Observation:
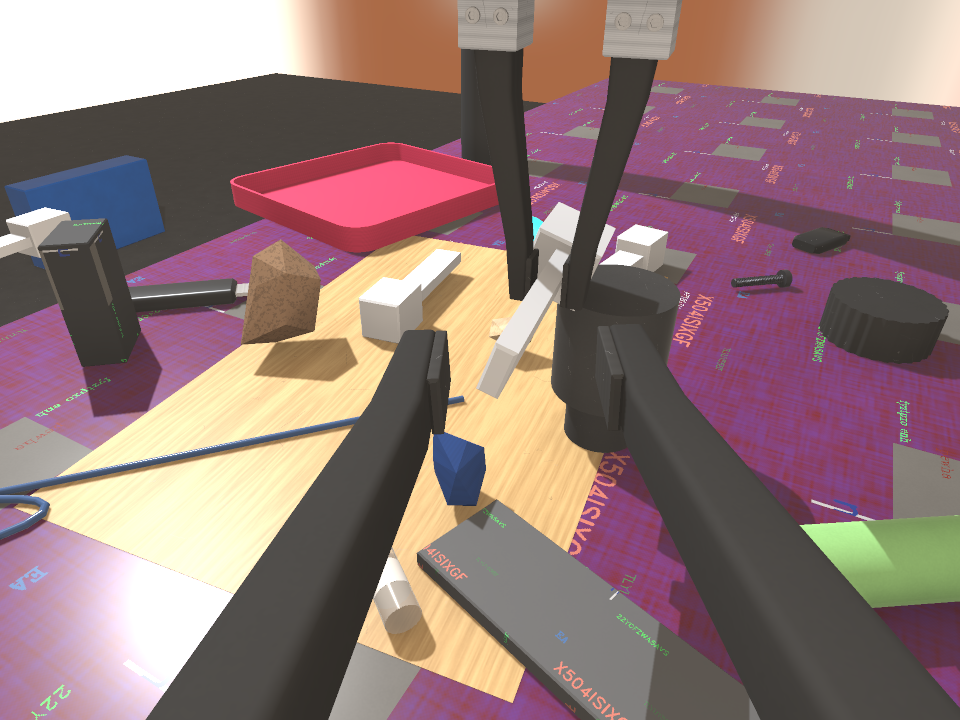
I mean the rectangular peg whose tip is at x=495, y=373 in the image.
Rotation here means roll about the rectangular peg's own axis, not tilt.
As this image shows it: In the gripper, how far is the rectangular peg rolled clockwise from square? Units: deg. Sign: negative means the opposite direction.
19

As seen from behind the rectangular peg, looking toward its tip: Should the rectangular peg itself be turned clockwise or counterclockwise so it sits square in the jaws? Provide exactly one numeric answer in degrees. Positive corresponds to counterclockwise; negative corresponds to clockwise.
-19

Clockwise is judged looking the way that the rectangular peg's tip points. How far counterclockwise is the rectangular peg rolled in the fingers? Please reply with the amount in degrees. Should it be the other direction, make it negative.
19
